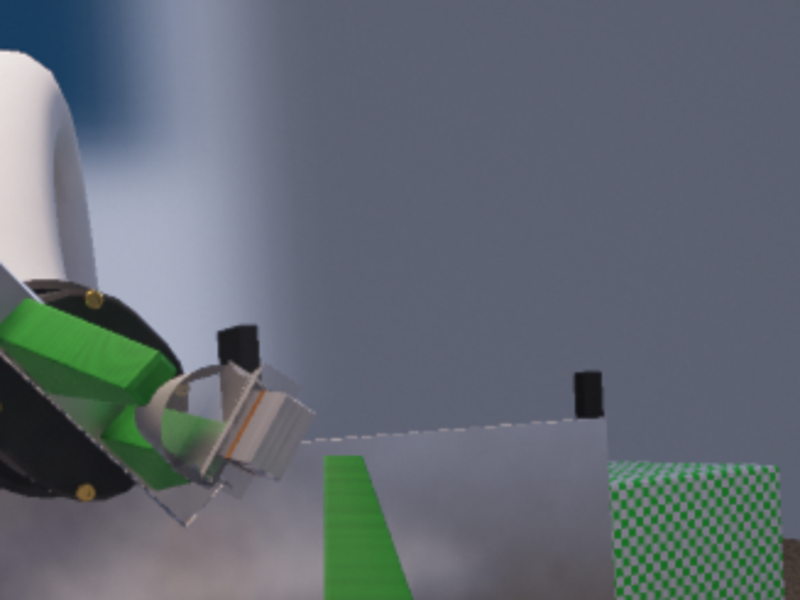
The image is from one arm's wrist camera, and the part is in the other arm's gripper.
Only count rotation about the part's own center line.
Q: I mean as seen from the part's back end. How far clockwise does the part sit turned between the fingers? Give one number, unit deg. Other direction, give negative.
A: +13
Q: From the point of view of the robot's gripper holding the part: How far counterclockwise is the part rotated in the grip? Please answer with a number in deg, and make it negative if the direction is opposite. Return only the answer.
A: -13
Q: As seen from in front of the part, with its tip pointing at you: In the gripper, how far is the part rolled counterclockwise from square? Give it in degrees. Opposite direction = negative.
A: +13
